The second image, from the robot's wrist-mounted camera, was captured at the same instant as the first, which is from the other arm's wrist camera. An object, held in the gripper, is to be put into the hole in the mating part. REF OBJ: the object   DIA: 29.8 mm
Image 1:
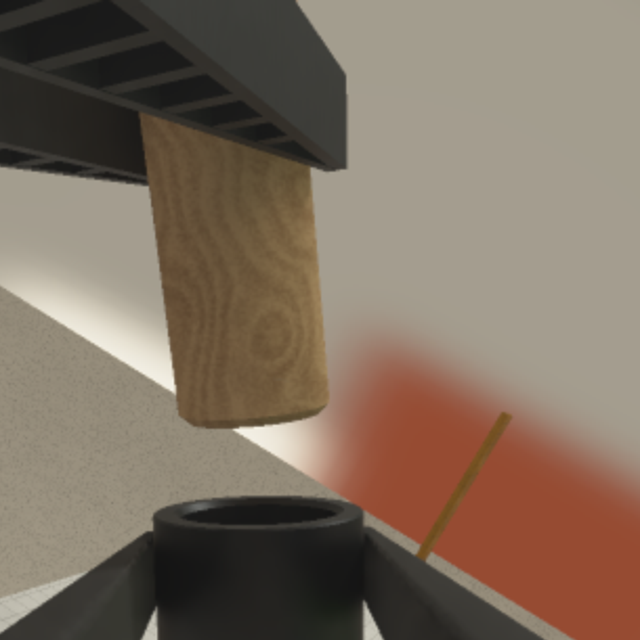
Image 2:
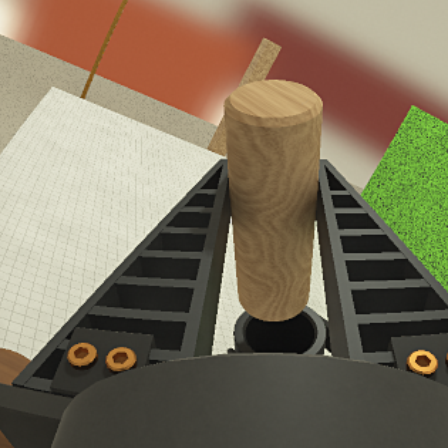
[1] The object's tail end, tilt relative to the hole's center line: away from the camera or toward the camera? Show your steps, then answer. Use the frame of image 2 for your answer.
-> If it were straight, the object would be seen about 47° from end-on
It's seen about 39° from end-on
Its tail end leans 47 - 39 = 8° toward the camera, so its tip points away from the camera
Answer: Toward

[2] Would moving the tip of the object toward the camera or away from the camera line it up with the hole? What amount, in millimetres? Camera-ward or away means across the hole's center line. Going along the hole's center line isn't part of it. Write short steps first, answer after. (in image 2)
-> Image 2: tip at (273, 295), hole at (280, 330)
Image 1: tip at (255, 416), hole at (259, 510)
Let g be the gap along the axis, d the offset away from image 2's camera, and s the offset to the right in image 2
s ≈ -3.1 mm
In image 2 it looks 14.7 mm out along the axis: 0.67 g + 0.74 d + 0.01 s = 14.7
In image 1 it looks 18.6 mm out along the axis: 0.99 g + 0.13 d - 0.1 s = 18.6
Solving: g = 18.0 mm, d = 3.6 mm
Answer: Toward, 3.6 mm

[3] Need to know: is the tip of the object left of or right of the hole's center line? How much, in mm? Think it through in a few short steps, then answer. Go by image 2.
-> Tip at (273, 295), hole at (280, 330)
Gap along the axis ≈ 18.1 mm
Pushed straight in, it lands at (273, 324)
Its miss has a component of 6.9 px left
Scale that way ≈ 2.26 px/mm
Offset = 6.9 / 2.26 = 3.1 mm
Answer: Left, 3.1 mm

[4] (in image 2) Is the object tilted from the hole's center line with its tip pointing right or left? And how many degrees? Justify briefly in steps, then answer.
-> Tip at (273, 295)
50 mm back along its center line: (273, 204)
If it were straight, that would be at (275, 194)
The difference has a component of 1.1 px left
At about 2.83 px/mm, that's 1.1 / 2.83 = 0.4 mm
Its tail end leans asin(0.4 / 50) = 0° that way
Answer: 0 degrees
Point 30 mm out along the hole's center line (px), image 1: (256, 355)
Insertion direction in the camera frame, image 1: [0.00, 0.99, 0.15]
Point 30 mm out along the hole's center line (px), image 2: (281, 280)
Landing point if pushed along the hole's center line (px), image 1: (257, 506)

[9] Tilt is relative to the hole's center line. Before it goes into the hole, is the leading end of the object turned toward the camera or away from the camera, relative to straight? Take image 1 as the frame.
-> away

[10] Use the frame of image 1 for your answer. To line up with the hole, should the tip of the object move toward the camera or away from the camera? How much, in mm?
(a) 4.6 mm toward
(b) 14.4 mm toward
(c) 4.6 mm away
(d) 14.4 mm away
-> a
